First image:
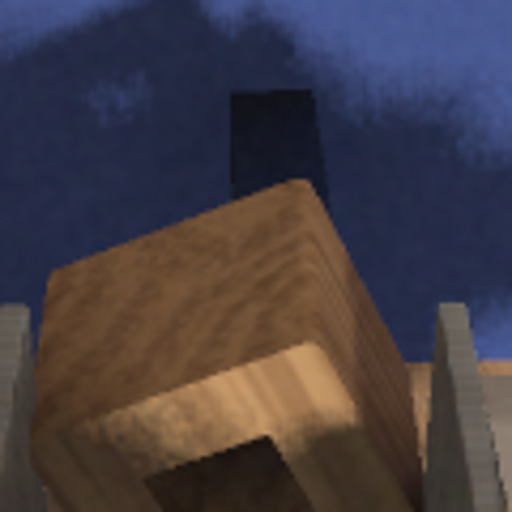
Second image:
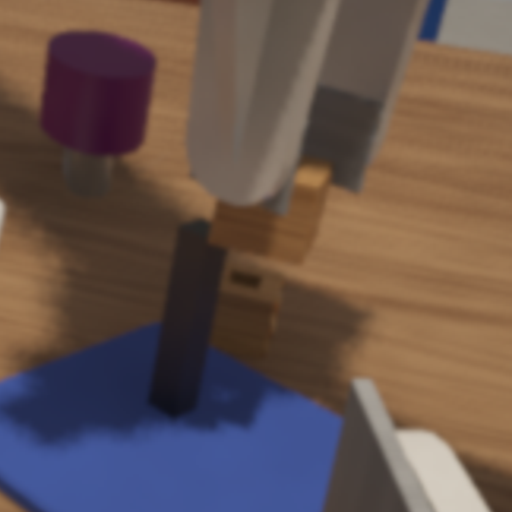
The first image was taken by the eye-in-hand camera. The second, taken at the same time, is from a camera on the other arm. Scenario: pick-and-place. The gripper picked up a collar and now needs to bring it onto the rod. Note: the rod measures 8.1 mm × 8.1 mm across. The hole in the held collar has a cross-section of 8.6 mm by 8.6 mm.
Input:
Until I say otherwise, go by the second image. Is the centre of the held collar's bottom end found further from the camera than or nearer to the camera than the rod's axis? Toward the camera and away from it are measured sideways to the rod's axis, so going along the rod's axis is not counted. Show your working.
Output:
The second image: leading end at (263, 240), rod at (205, 227)
The first image: leading end at (233, 325), rod at (302, 442)
Let g be the gap along the axis, d the offset away from the second image's camera, and s the offset to the right in the second image
s ≈ 12.5 mm
In the second image it looks -0.5 mm out along the axis: 0.92 g + 0.38 d - 0.01 s = -0.5
In the first image it looks -4.0 mm across the axis (right is positive): -0.88 d - 0.48 s = -4.0
Solving: g = 0.5 mm, d = -2.3 mm
So: nearer
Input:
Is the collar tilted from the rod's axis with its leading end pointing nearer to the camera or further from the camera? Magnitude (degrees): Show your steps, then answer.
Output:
If it were straight, the collar would be seen about 68° from end-on
It's seen about 69° from end-on
Its tail end leans 69 - 68 = 1° further from the camera, so its leading end points nearer to the camera
So: nearer, 1 degree
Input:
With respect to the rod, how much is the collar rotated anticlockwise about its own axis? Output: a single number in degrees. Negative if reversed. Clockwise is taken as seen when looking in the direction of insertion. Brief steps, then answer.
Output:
Across its leading end, its midline runs from (218, 229) to (309, 251)
Matched to the rod, that would run from (226, 224) to (301, 256)
So it's rolled about 25° anticlockwise
So: 25
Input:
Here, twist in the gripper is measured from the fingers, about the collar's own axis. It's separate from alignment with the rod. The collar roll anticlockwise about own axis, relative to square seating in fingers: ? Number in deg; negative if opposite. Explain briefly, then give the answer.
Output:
Across its leading end, its midline runs from (218, 229) to (309, 251)
Square in the fingers, that would run from (226, 224) to (301, 256)
So it's rolled about 25° anticlockwise
So: 25
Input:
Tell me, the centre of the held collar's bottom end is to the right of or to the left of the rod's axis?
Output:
right
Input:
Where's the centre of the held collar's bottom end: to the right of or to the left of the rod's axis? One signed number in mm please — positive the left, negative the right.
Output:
-12.5
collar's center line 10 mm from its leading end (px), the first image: (233, 422)
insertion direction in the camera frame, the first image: [-0.04, -0.54, 0.84]
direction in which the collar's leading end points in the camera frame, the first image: [-0.01, -0.55, 0.83]
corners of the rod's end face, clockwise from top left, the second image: (178, 224), (202, 217), (231, 230), (207, 238)
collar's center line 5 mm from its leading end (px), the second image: (268, 218)
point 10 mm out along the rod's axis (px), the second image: (213, 184)
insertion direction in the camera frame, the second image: [-0.09, 0.89, 0.45]
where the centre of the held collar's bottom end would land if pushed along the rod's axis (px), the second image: (262, 242)
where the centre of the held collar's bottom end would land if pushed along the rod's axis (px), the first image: (232, 321)
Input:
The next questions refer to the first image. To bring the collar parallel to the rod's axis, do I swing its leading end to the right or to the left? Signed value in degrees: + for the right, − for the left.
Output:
-2
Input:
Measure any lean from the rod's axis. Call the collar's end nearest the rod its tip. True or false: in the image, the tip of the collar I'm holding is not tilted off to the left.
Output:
True
